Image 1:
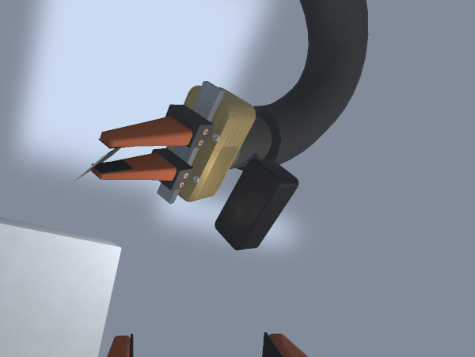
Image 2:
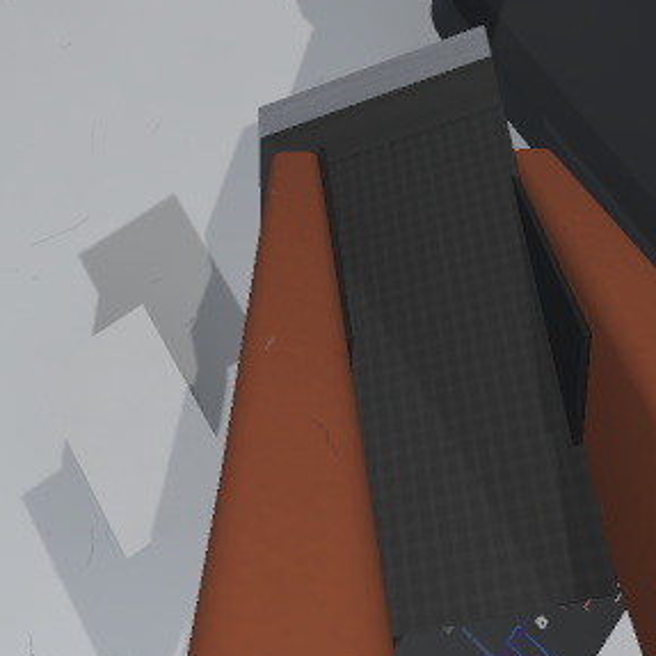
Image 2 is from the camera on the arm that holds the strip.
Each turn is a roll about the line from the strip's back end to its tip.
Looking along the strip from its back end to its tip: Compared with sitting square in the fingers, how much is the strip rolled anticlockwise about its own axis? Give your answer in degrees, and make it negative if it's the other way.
29
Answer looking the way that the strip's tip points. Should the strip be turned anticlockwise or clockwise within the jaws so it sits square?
clockwise
